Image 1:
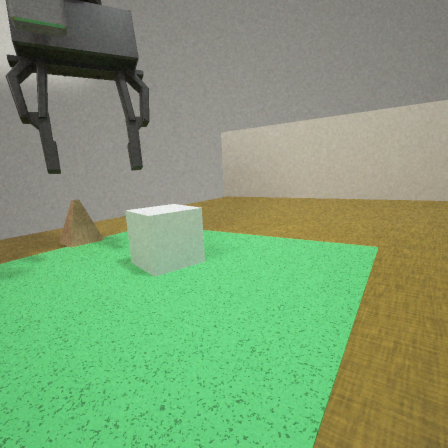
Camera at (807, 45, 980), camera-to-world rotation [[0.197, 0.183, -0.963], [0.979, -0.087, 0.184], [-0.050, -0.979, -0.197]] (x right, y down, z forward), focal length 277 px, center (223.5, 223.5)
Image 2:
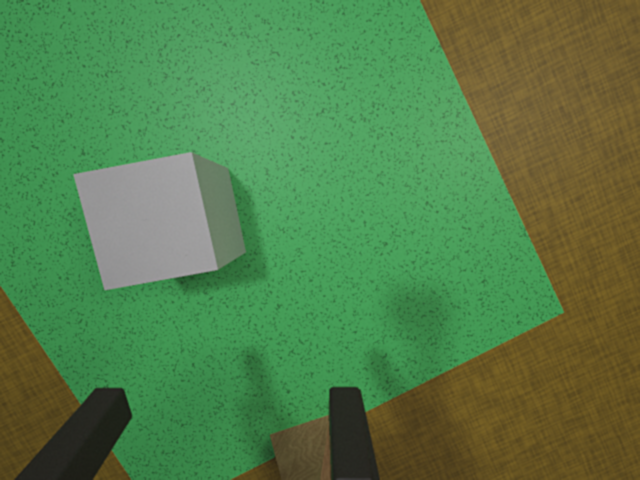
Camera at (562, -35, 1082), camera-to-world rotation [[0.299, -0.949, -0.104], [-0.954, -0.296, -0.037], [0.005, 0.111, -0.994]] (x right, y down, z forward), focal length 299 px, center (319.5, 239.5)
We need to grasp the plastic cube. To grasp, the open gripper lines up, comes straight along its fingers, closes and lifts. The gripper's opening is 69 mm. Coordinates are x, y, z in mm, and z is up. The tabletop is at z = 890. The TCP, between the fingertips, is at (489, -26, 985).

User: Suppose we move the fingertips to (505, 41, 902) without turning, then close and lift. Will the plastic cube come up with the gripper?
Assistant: No.
